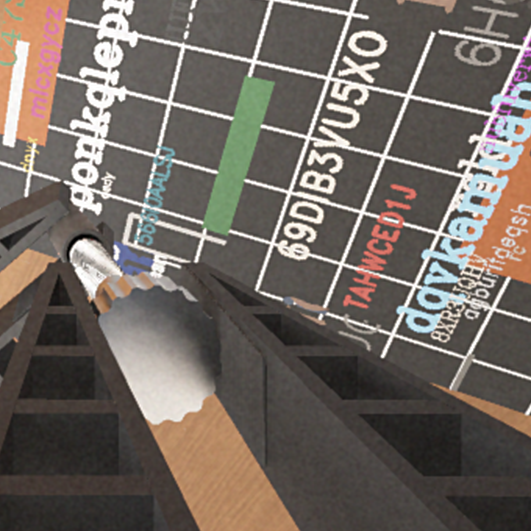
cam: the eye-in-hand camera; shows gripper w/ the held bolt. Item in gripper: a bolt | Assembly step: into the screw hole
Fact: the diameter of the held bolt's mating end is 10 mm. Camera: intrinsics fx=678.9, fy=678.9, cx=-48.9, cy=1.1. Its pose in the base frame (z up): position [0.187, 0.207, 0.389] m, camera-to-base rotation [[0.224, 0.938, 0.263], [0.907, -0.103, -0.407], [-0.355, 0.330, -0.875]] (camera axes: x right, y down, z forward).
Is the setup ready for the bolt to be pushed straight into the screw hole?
Yes. It's lined up and straight, so slide it straight in.
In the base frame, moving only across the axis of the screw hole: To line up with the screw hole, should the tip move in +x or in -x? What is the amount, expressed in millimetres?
-x, 0.4 mm
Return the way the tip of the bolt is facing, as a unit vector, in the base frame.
[0.36, -0.41, -0.84]
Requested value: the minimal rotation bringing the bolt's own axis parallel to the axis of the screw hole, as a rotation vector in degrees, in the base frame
[0, 0, 0]
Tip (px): (87, 256)
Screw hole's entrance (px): (86, 253)
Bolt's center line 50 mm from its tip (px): (135, 323)
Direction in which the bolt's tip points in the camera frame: [0.01, 0.10, 0.99]
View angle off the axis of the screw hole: 17°
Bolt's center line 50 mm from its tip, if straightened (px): (135, 323)
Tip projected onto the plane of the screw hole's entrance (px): (86, 255)
